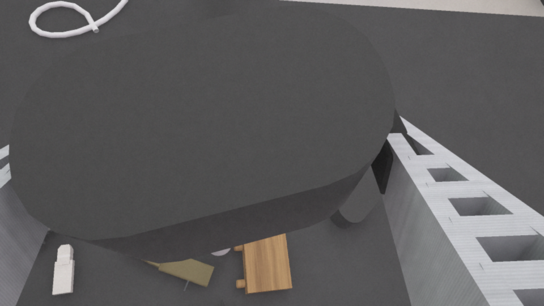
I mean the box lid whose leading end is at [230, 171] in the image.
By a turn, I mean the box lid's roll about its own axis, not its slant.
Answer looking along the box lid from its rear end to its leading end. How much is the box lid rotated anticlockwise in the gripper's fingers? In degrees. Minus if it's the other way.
+13
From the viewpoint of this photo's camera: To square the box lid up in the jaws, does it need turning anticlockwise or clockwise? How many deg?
13° clockwise
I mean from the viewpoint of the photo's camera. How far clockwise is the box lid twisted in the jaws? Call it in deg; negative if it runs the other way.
-13
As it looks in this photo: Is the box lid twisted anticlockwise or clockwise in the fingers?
Anticlockwise
